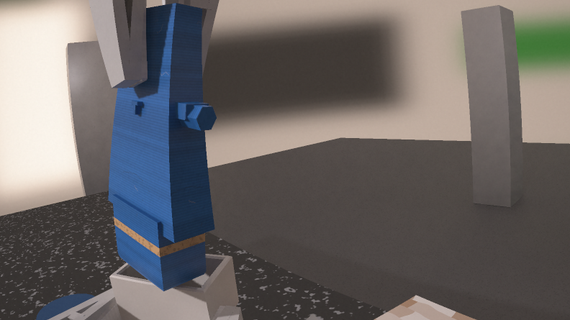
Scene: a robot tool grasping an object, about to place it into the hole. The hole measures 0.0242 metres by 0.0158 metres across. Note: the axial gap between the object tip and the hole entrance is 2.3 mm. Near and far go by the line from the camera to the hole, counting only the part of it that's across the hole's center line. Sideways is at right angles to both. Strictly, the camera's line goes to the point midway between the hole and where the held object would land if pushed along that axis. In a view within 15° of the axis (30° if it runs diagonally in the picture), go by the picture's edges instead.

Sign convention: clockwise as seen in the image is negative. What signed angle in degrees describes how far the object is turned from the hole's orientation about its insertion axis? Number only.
-26
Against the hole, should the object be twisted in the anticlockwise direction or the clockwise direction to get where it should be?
anticlockwise
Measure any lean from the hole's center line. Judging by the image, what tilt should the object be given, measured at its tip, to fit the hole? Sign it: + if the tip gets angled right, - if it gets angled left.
5°
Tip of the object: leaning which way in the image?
Left
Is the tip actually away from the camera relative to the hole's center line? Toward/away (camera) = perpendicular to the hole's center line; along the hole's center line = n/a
No
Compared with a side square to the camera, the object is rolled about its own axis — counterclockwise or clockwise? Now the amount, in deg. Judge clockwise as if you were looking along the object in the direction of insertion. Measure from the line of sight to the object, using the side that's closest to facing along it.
Counterclockwise, 32°
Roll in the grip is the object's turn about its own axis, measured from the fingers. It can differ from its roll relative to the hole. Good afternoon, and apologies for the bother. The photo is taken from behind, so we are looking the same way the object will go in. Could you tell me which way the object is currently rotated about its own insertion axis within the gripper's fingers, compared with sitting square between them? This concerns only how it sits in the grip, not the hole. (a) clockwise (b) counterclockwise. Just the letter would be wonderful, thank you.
b
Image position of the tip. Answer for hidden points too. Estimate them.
(160, 266)
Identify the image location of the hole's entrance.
(170, 266)
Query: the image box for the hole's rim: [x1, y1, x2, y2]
[118, 249, 223, 286]
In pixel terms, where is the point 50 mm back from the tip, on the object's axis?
(159, 55)
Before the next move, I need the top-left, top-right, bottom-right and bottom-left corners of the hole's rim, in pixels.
(118, 273), (148, 249), (223, 257), (199, 286)
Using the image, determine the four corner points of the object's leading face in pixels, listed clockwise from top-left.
(120, 257), (157, 245), (204, 274), (163, 291)
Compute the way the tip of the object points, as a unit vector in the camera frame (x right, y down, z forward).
[-0.11, 0.98, 0.14]
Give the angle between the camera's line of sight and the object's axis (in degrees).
61°
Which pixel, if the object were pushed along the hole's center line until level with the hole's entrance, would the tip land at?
(161, 274)
